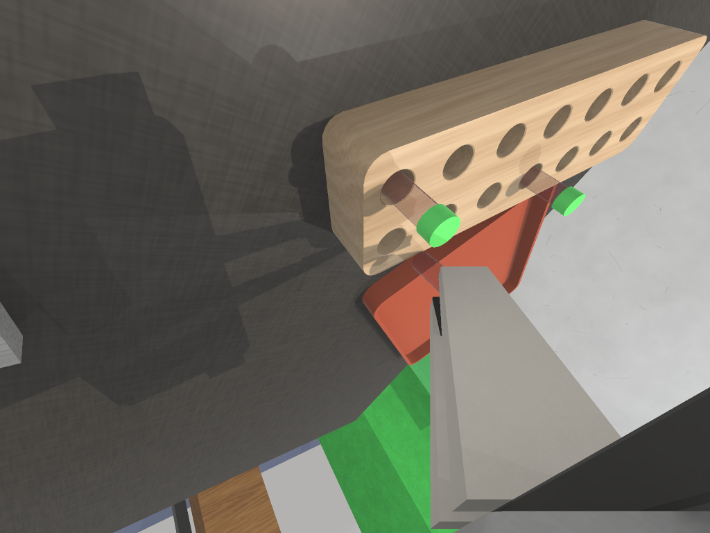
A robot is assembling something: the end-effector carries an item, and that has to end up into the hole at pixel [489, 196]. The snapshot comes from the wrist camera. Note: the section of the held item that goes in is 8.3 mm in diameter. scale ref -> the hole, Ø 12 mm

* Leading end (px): (419, 259)
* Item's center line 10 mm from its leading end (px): (434, 272)
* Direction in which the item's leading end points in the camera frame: [-0.42, -0.51, 0.75]
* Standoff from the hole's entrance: 1.2 mm
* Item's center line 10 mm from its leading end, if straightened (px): (435, 276)
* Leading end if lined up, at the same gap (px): (491, 198)
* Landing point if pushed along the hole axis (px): (417, 257)
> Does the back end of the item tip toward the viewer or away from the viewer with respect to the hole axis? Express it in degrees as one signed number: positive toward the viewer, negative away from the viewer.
14
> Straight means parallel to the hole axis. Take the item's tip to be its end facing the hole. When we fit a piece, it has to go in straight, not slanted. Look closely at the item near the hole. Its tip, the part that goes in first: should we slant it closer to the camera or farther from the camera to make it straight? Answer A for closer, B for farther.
A
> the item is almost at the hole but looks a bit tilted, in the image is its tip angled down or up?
its tip is angled down.
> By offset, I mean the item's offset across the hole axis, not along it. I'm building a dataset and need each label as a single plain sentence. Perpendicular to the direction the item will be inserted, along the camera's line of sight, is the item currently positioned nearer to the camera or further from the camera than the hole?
It is positioned nearer to the camera.
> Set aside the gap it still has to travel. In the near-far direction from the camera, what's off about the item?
It's too near the camera.
